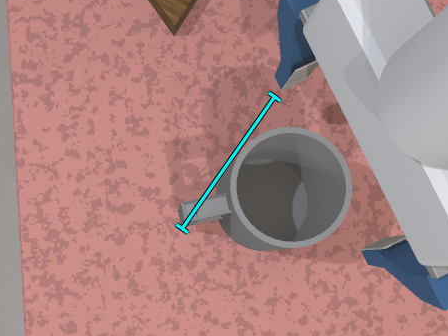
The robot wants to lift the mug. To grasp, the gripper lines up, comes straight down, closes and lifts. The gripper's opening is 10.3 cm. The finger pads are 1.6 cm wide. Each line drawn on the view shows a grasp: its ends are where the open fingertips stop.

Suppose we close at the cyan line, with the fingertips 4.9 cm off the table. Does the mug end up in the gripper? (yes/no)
yes
